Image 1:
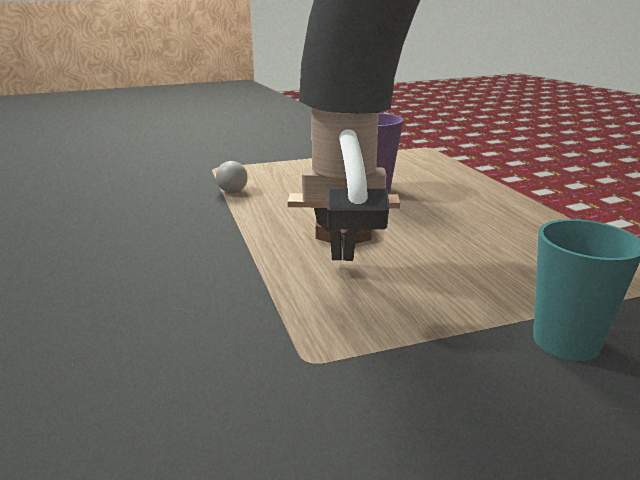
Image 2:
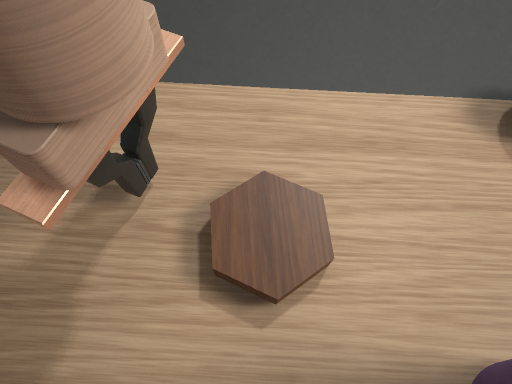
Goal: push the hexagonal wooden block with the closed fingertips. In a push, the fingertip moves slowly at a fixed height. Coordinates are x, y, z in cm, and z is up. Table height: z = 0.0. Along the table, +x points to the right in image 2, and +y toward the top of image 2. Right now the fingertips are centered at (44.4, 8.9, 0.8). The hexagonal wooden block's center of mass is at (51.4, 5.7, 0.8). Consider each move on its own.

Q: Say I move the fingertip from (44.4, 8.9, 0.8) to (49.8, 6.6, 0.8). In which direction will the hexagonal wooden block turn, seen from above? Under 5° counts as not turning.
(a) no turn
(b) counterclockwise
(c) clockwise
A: a

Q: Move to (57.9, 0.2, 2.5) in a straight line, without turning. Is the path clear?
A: No

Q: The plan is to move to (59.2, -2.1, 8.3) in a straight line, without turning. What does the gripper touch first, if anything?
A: The cup

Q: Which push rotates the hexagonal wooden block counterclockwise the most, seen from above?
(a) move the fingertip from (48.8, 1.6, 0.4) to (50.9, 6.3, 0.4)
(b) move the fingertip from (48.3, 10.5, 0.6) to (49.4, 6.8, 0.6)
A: (b)

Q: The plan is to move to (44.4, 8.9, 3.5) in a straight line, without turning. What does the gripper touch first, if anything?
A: Nothing
